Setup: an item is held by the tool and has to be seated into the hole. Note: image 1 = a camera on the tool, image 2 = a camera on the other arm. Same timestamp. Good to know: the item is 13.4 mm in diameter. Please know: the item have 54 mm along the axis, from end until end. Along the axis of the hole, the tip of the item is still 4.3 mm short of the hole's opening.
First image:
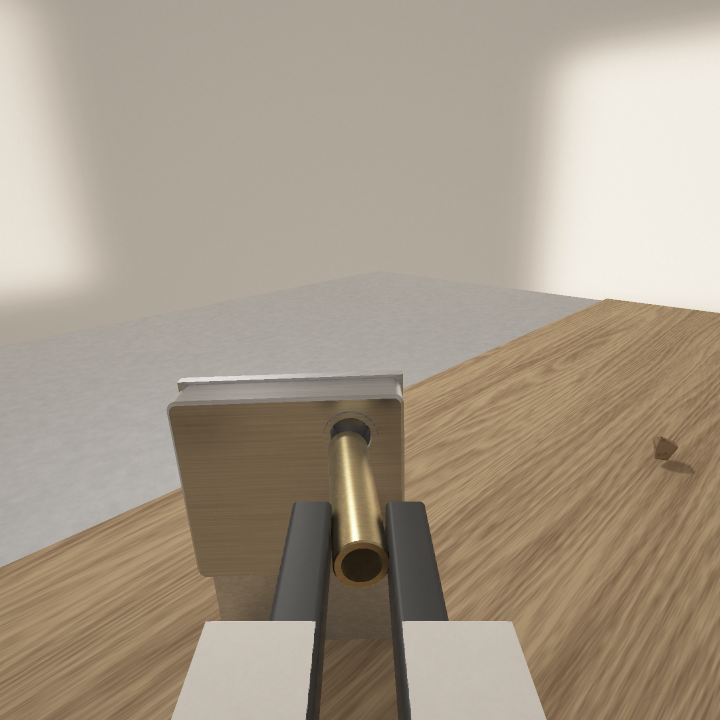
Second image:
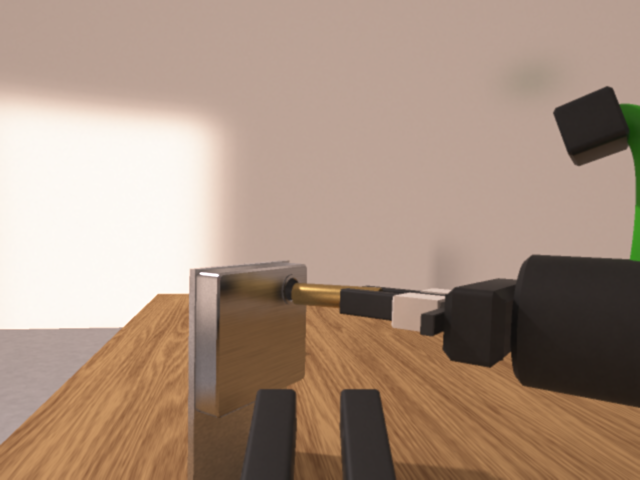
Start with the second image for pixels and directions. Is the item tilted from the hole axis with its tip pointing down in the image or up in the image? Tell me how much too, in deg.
down, 2 degrees
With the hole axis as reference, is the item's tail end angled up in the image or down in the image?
up
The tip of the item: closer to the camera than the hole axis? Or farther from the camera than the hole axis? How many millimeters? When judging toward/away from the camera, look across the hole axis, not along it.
closer, 0.5 mm
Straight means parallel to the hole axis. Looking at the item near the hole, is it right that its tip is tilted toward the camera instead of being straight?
Yes
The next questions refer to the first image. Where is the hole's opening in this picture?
(350, 437)
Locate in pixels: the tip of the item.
(347, 449)
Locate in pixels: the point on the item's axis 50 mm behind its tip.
(360, 553)
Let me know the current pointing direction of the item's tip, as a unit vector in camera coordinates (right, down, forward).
[-0.08, -0.31, 0.95]
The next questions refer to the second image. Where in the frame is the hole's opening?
(292, 289)
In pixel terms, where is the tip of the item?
(297, 293)
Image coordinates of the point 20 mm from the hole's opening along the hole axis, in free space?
(319, 292)
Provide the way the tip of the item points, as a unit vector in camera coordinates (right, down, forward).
[-0.88, -0.01, 0.47]
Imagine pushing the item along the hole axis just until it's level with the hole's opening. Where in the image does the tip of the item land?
(291, 293)
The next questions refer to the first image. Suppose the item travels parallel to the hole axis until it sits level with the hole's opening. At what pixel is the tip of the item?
(348, 442)
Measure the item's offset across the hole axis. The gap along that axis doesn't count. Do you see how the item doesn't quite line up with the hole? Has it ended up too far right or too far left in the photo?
It's ended up too far left.
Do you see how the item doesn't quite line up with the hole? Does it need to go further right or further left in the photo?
It needs to go further right.
